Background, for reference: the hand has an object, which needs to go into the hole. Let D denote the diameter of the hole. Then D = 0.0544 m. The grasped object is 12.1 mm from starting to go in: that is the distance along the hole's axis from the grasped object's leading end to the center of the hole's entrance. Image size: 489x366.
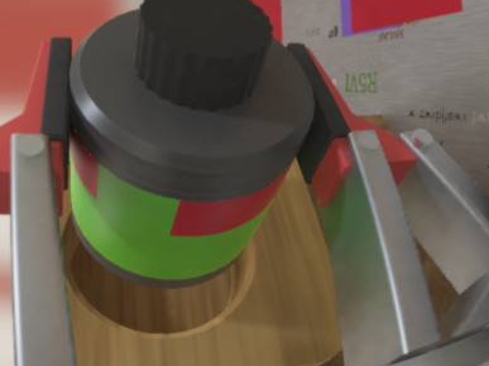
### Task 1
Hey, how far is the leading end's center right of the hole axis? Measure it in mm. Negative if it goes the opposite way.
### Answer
-2.2
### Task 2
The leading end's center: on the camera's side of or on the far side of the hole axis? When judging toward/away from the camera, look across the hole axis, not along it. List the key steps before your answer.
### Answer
Leading end at (163, 208), hole at (160, 245)
Gap along the axis ≈ 12.1 mm
Pushed straight in, it lands at (157, 230)
Its miss has a component of 14.2 px away from the camera
Scale that way ≈ 2.85 px/mm
Offset = 14.2 / 2.85 = 5.0 mm
Final answer: far side
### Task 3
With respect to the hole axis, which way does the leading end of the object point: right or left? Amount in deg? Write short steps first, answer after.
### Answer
Leading end at (163, 208)
50 mm back along its center line: (196, 71)
If it were straight, that would be at (196, 71)
The difference has a component of 0.0 px right
At about 4.88 px/mm, that's 0.0 / 4.88 = 0.0 mm
Its tail end leans asin(0.0 / 50) = 0° that way
Final answer: 0°
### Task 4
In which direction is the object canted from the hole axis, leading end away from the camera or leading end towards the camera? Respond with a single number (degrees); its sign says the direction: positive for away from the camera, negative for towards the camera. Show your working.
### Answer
If it were straight, the object would be seen about 34° from end-on
It's seen about 34° from end-on
Its tail end leans 34 - 34 = 0°
Final answer: 0
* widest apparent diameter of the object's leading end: 166 px
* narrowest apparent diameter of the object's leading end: 137 px
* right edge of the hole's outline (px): (248, 266)
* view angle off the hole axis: 30°
